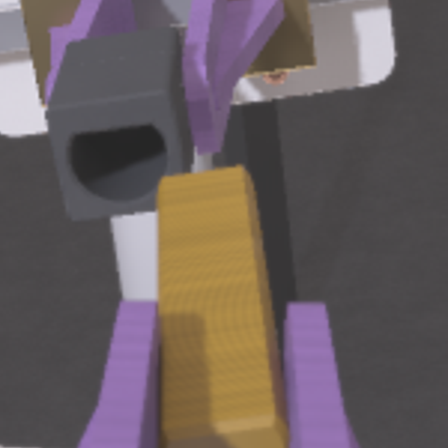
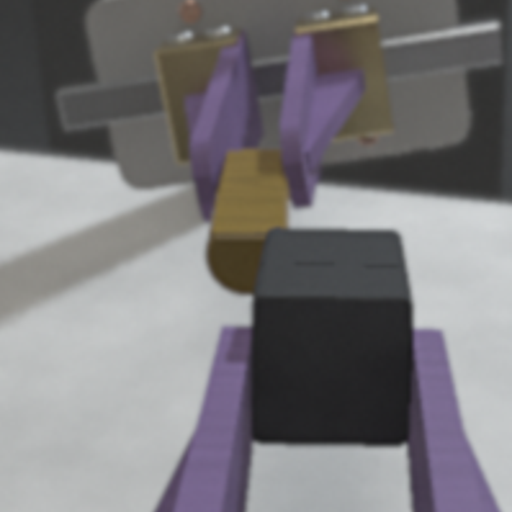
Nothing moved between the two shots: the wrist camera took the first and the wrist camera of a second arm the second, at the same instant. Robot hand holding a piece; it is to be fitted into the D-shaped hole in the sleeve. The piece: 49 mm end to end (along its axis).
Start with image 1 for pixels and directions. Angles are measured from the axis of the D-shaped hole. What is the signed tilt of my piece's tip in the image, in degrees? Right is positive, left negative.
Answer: -2°
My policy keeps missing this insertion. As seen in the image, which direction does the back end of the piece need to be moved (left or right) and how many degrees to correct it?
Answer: Left, 2 degrees
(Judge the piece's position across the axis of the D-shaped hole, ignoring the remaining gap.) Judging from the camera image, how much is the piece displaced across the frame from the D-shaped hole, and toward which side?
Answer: 10.0 mm toward the right
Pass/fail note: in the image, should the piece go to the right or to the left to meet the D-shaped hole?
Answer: To the left
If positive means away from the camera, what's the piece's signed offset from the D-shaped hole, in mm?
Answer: -2.7 mm
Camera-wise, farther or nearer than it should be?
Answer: Nearer
